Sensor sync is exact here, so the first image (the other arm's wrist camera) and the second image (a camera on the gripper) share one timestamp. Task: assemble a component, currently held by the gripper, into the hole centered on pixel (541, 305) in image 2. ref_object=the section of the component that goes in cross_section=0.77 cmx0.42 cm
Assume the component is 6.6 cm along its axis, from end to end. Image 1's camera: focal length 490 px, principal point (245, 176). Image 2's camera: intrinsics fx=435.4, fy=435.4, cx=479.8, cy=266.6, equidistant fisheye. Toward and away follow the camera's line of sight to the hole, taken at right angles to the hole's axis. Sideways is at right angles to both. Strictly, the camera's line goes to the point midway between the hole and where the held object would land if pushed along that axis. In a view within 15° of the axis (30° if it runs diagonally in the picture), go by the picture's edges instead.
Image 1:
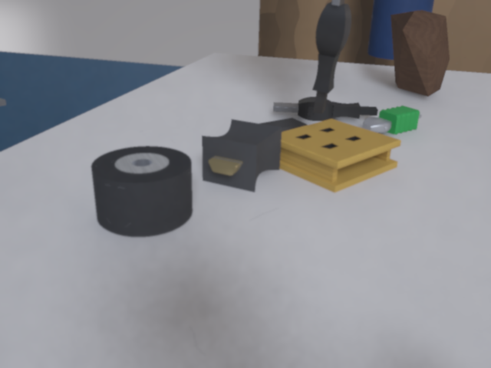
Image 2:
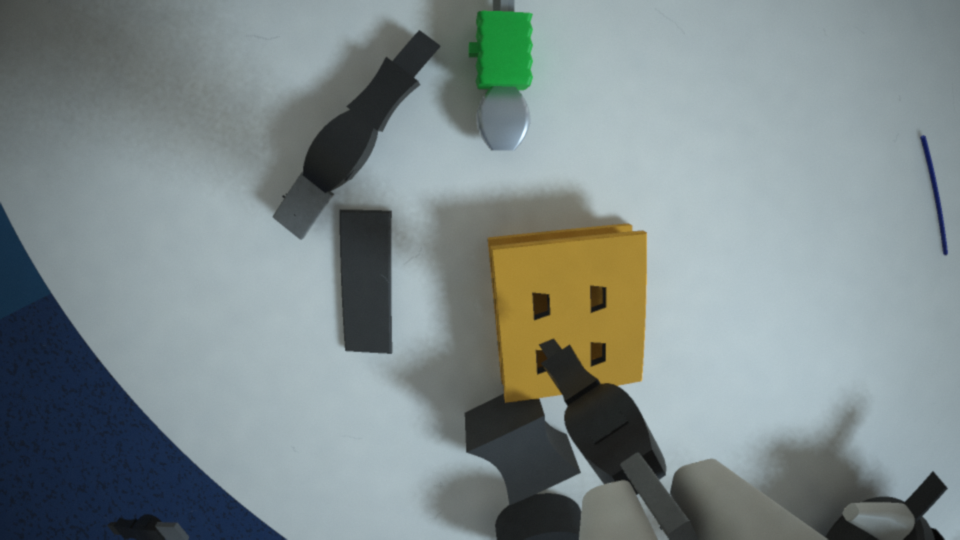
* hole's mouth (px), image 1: (327, 130)
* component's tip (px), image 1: (319, 111)
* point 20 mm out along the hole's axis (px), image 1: (331, 91)
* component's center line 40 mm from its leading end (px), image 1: (333, 27)
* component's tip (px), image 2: (551, 350)
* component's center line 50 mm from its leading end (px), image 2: (638, 474)
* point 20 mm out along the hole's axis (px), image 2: (557, 335)
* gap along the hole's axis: 11 mm
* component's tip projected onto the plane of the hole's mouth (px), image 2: (543, 332)
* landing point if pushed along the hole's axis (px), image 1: (317, 133)
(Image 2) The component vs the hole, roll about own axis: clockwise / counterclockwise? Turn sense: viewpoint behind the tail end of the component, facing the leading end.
counterclockwise
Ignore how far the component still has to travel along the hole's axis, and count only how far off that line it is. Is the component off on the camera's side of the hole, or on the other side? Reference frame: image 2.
the other side
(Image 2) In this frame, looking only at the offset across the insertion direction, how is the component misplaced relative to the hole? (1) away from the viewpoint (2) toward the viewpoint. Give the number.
1
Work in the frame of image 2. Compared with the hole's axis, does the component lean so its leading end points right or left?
left
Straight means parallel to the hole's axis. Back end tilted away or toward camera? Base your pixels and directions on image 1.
toward
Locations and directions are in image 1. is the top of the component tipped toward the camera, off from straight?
yes
